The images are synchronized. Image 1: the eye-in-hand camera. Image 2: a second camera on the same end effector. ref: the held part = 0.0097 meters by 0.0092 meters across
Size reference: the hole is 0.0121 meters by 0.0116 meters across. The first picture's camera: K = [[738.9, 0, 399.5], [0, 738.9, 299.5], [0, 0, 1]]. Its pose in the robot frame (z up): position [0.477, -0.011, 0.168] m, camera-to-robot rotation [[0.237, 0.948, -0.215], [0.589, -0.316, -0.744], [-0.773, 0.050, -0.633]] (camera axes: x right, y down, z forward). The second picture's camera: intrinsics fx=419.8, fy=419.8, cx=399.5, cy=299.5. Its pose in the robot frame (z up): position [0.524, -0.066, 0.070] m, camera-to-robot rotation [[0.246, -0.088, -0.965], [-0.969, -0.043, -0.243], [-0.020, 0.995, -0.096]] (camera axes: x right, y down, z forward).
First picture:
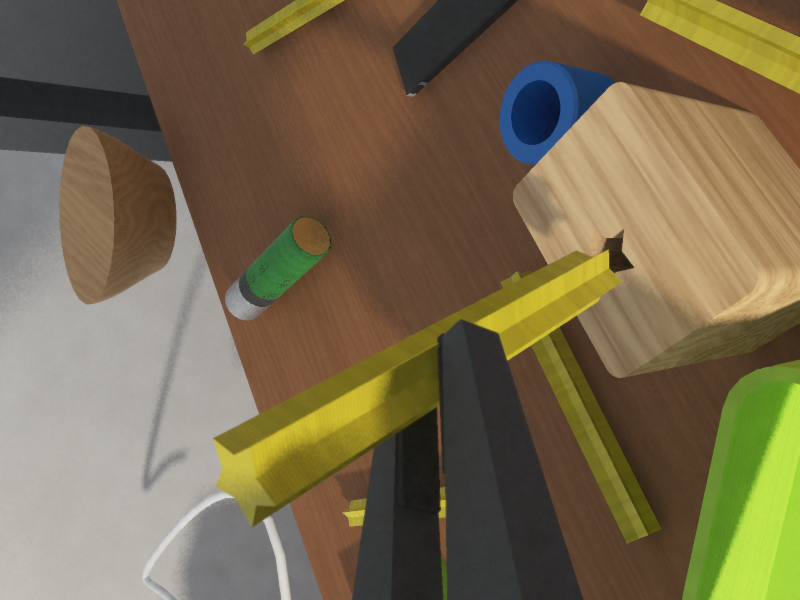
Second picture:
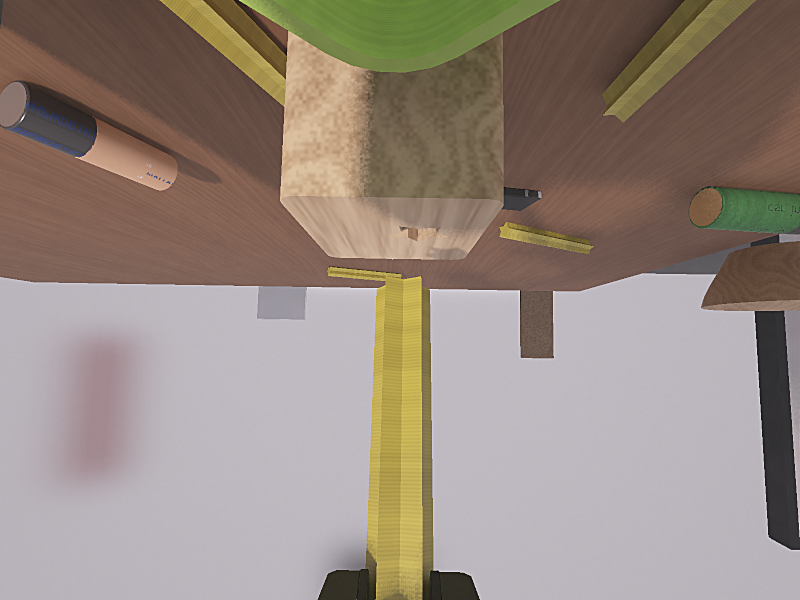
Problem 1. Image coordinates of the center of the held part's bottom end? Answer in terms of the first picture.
[595, 273]
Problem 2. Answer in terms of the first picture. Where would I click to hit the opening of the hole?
[606, 256]
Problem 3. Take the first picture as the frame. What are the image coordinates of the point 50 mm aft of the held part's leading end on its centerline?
[414, 378]
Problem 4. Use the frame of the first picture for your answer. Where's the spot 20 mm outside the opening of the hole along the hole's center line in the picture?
[536, 258]
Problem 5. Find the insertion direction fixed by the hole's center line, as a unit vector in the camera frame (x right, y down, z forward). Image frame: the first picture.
[0.77, -0.05, 0.63]
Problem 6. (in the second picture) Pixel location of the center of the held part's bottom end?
[403, 286]
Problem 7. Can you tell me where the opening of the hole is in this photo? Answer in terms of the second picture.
[418, 233]
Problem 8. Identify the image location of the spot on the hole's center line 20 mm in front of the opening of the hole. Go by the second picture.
[417, 338]
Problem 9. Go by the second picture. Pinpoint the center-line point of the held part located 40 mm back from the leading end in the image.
[399, 543]
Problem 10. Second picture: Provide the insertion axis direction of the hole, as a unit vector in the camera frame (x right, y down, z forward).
[0.02, -1.00, 0.10]
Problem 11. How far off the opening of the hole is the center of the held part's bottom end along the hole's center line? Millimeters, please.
10.8 mm
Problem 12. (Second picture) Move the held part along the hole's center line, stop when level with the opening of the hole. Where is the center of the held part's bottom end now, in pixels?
[404, 226]
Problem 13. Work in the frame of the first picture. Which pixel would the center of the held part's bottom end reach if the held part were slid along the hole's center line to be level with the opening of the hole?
[631, 271]
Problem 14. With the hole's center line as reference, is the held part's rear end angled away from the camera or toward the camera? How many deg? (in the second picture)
toward, 17 degrees
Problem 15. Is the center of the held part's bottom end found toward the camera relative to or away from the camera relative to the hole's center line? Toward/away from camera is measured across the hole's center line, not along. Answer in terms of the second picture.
toward
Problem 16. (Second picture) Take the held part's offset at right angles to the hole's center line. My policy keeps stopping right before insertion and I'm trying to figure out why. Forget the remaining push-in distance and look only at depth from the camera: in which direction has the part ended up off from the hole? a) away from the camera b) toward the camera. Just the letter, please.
b
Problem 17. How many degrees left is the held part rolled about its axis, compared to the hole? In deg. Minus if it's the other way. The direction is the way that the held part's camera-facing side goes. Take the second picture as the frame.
0
